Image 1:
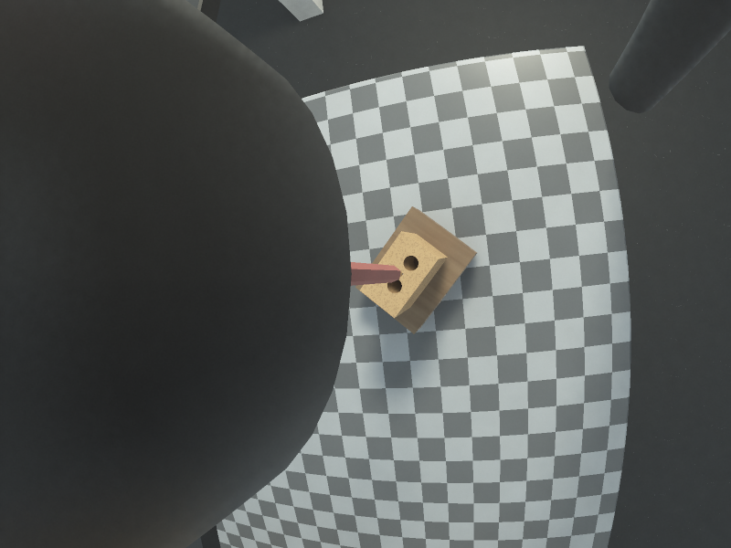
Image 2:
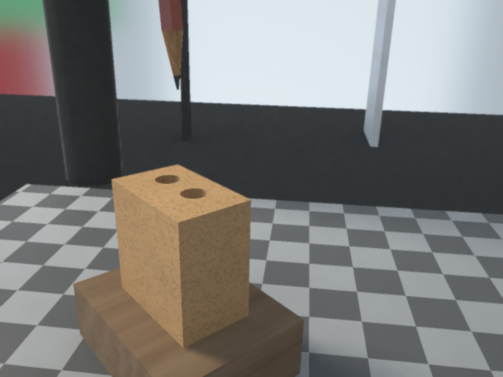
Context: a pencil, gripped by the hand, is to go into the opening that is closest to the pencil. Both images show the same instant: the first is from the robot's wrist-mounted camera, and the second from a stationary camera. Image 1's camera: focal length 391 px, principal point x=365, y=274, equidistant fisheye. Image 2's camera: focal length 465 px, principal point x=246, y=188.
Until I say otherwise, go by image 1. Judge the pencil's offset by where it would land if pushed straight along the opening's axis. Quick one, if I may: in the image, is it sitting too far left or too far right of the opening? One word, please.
right
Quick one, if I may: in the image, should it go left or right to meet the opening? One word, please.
left
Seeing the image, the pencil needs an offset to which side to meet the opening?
The left
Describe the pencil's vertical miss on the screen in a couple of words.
Too far down
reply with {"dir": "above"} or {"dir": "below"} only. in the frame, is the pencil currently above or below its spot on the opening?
{"dir": "below"}
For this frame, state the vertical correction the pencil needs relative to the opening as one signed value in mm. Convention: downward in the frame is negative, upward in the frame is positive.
+5.1 mm
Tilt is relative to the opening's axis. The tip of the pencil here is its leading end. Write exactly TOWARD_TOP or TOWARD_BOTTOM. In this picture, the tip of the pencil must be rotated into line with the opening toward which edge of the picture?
TOWARD_TOP
